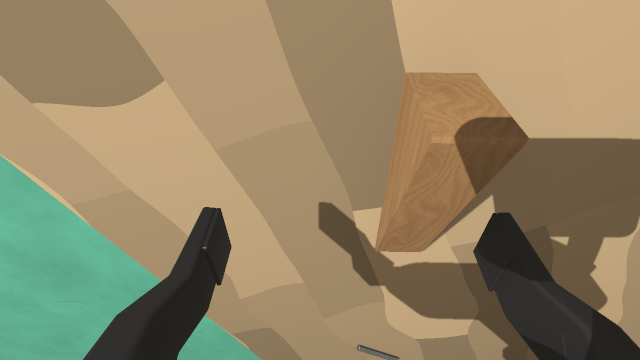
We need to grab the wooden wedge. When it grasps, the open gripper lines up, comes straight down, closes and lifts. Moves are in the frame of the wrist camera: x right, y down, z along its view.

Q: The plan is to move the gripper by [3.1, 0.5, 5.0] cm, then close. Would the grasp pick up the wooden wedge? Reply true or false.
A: true

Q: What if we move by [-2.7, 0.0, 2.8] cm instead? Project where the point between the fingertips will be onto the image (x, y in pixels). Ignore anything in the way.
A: [283, 220]

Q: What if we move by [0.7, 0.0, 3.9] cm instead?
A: [361, 217]

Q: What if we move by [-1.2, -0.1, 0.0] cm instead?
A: [318, 226]

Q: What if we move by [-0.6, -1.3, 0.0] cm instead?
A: [334, 192]
